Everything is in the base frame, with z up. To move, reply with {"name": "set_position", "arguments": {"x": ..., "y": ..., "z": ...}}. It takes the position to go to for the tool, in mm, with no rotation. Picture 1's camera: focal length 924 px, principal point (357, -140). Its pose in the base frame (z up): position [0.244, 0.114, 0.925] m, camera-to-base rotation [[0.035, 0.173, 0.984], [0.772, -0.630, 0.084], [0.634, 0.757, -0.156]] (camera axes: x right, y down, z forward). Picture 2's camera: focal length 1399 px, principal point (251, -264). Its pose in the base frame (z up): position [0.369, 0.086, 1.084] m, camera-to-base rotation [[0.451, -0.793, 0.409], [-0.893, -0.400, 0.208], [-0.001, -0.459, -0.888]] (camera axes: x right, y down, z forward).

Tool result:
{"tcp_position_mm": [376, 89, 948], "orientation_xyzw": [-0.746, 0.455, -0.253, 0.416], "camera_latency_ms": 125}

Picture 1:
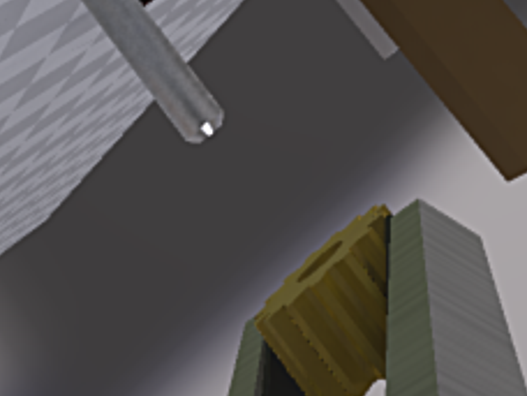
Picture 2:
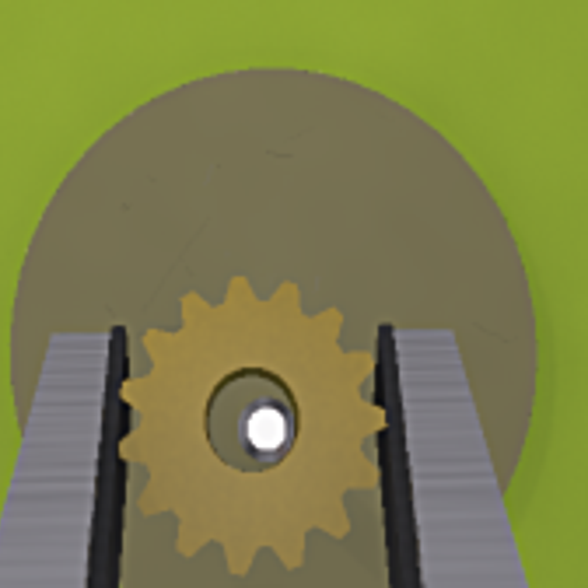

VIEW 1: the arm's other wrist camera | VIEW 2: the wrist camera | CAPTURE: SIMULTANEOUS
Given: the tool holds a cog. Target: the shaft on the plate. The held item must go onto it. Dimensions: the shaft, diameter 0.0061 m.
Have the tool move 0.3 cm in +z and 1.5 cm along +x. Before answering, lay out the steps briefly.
Now at [376, 89, 948]
Move by [15, 0, 3]
x: 376 + 15 = 391
y: 89 + 0 = 89
z: 948 + 3 = 951
=> {"name": "set_position", "arguments": {"x": 391, "y": 89, "z": 951}}
